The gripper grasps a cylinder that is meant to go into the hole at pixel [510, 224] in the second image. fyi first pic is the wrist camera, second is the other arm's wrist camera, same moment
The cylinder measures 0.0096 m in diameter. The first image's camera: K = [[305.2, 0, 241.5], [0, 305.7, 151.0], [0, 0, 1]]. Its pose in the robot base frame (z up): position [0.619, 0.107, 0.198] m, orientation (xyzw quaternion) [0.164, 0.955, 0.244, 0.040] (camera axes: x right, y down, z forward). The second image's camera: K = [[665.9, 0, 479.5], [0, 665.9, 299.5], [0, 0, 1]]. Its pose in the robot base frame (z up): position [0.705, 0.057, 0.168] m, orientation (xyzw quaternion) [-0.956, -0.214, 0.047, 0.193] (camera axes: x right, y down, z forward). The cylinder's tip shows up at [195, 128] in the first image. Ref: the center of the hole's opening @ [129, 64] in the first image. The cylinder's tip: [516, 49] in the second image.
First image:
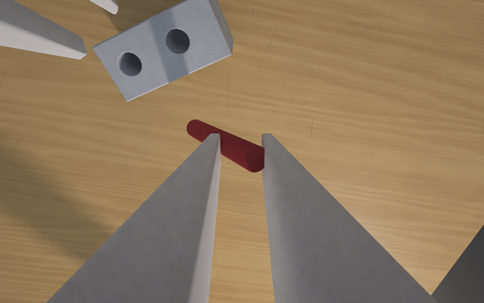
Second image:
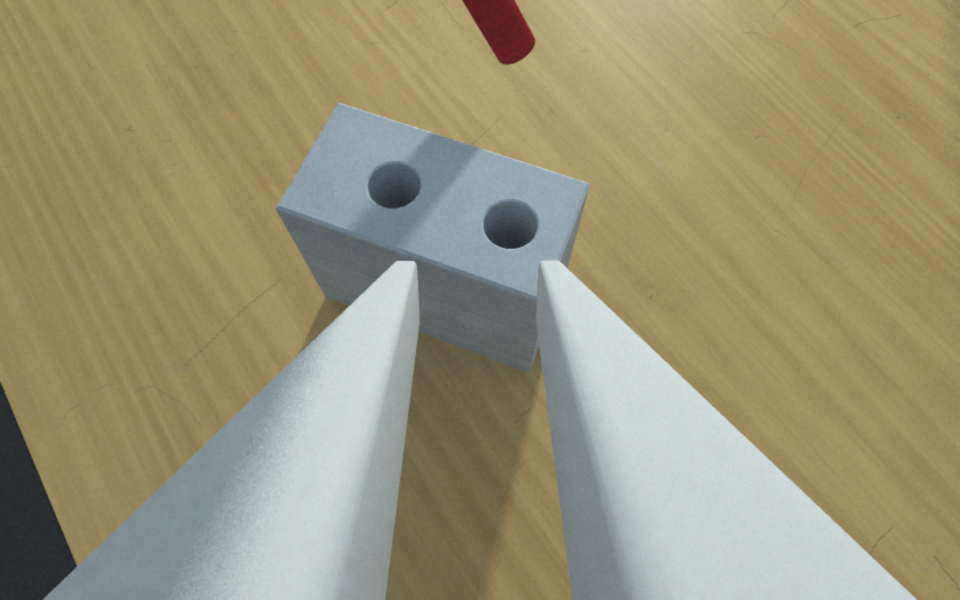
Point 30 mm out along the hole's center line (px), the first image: [105, 81]
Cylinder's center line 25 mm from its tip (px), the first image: [212, 137]
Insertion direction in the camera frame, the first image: [0.00, -0.48, 0.88]
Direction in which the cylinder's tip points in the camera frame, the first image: [-0.45, -0.23, 0.86]
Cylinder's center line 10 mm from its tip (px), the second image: [496, 14]
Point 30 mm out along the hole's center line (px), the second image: [517, 134]
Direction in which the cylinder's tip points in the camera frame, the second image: [0.47, 0.49, 0.73]
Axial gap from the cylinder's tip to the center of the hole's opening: 3 mm
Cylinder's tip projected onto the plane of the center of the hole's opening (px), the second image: [515, 57]
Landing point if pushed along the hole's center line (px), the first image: [195, 126]
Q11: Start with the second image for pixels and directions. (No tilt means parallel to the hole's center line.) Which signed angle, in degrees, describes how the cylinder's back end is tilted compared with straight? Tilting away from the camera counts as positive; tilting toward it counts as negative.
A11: +8°
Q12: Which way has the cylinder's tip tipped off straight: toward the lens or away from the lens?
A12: Toward the lens, by 8°.
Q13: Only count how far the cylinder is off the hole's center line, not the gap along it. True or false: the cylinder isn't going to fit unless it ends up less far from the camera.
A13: True
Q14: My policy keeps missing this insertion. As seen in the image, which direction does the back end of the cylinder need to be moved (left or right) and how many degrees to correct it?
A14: Right, 29 degrees
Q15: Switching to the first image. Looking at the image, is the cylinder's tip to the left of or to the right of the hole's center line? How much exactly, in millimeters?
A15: 30 mm right
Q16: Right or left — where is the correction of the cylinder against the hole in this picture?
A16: Left
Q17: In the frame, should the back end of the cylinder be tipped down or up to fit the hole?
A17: down
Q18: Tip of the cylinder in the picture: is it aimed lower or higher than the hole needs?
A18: lower
